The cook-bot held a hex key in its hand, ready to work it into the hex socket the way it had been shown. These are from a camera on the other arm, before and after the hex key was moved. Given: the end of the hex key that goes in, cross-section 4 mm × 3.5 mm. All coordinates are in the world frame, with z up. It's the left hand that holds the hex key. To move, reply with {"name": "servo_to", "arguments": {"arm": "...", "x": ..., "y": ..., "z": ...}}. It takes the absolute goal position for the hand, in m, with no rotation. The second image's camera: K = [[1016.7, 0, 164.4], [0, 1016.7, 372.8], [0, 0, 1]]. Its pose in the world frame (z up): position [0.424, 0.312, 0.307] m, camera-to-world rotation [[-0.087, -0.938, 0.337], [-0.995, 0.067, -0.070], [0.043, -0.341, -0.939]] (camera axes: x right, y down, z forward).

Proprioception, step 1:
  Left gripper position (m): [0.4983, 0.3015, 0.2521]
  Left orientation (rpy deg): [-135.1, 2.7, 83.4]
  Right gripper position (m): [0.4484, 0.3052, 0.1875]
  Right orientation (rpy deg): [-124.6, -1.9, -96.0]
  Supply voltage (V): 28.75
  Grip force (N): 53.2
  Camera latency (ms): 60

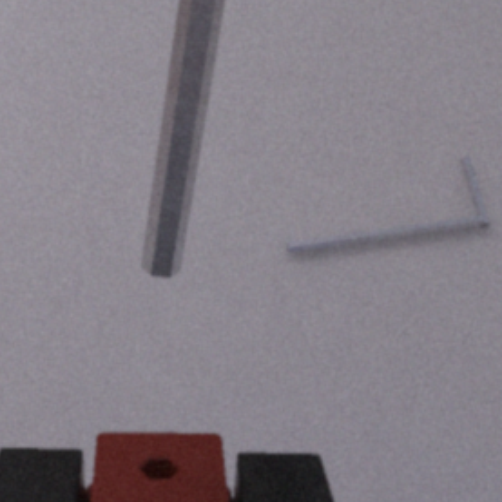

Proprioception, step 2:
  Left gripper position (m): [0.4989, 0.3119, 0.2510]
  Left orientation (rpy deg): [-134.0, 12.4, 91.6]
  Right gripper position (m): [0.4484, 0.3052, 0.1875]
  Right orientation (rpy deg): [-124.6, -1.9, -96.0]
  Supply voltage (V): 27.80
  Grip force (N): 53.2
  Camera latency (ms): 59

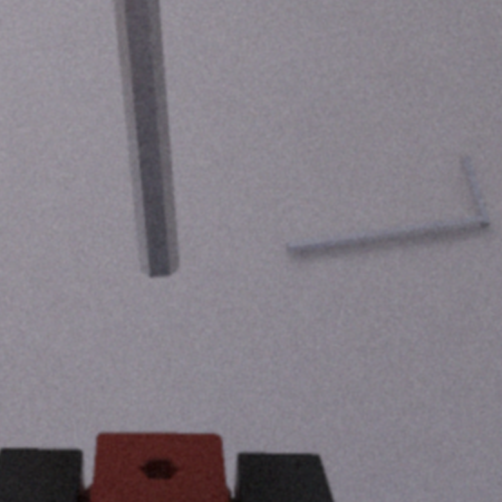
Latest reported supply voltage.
27.80 V

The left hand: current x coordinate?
0.4989

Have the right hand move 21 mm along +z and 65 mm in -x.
{"name": "servo_to", "arguments": {"arm": "right", "x": 0.3834, "y": 0.3052, "z": 0.2085}}
